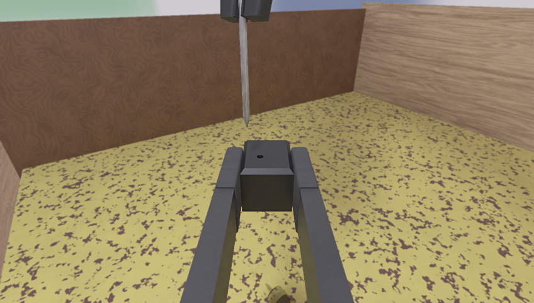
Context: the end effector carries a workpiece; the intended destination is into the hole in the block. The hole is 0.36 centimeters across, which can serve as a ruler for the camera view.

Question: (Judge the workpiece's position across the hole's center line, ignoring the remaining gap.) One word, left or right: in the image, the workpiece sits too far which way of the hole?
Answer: left

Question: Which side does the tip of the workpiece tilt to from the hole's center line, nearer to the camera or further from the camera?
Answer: nearer

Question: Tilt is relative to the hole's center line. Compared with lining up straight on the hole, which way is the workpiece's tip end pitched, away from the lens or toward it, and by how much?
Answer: Toward the lens, 8°

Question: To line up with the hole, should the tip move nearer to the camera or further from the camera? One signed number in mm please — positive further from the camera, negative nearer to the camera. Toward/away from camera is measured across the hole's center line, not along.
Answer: -1.2
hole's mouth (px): (260, 156)
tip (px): (246, 127)
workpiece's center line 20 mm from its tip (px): (245, 86)
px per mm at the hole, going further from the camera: 1.0
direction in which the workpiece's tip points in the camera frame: [0.01, 0.93, 0.38]
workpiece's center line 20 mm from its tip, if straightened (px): (245, 88)
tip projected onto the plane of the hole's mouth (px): (248, 155)
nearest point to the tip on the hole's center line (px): (259, 128)
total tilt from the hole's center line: 8°
